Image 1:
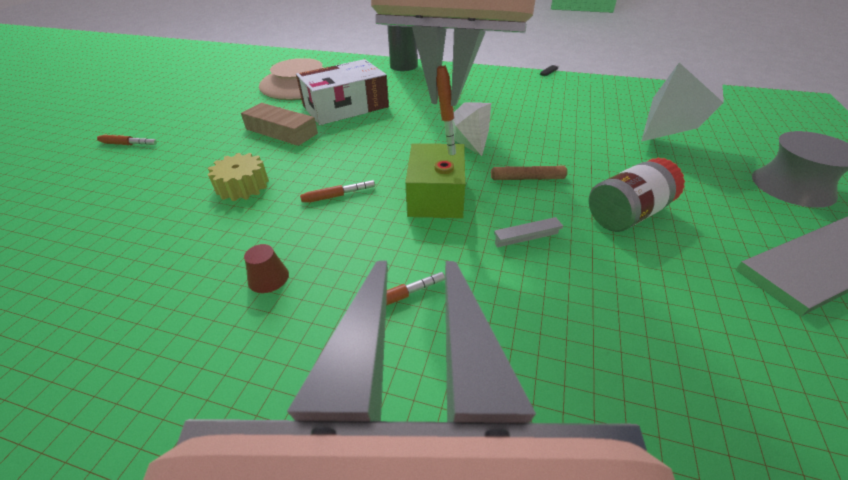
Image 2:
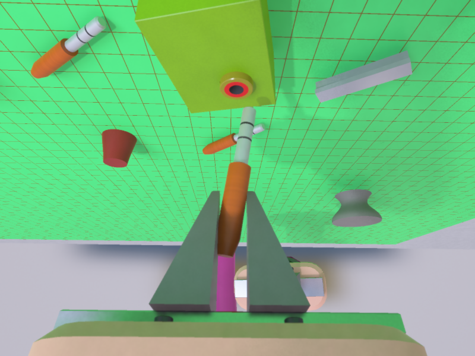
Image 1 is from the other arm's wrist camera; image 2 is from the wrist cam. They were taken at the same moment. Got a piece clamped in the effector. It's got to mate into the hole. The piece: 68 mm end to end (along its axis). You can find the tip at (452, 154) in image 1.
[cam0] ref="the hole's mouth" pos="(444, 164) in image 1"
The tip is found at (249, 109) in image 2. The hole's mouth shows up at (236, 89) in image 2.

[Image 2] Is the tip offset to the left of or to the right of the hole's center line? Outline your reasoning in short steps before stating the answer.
Tip at (249, 109), hole at (236, 89)
Gap along the axis ≈ 10.8 mm
Pushed straight in, it lands at (249, 90)
Its miss has a component of 13.3 px to the right
Scale that way ≈ 2.08 px/mm
Offset = 13.3 / 2.08 = 6.4 mm
Final answer: Right
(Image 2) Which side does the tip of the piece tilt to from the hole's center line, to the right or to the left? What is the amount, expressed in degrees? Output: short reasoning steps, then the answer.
Tip at (249, 109)
50 mm back along its center line: (232, 211)
If it were straight, that would be at (250, 213)
The difference has a component of 18.0 px to the left
At about 2.46 px/mm, that's 18.0 / 2.46 = 7.3 mm
Its back end leans asin(7.3 / 50) = 8° that way, so its tip points to the right
Final answer: Right, 8°
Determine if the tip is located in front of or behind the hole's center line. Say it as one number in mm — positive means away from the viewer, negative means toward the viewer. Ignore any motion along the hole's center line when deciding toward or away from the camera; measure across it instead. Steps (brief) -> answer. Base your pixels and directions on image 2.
Image 2: tip at (249, 109), hole at (236, 89)
Image 1: tip at (452, 154), hole at (444, 164)
Let g be the gap along the axis, d the offset away from image 2's camera, and s the offset to the right in image 2
s ≈ 6.4 mm
In image 2 it looks 8.6 mm out along the axis: 0.79 g + 0.61 d - 0.02 s = 8.6
In image 1 it looks 8.4 mm out along the axis: 0.85 g - 0.52 d - 0.1 s = 8.4
Solving: g = 10.8 mm, d = 0.3 mm
Final answer: +0.3
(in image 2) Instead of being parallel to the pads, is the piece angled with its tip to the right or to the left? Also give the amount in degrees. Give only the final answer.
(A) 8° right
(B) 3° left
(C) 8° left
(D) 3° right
A
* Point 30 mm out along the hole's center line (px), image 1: (445, 131)
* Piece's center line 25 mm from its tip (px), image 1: (448, 124)
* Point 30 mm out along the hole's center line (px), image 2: (235, 145)
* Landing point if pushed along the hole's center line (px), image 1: (451, 165)
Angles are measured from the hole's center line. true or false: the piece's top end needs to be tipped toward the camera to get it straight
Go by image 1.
true
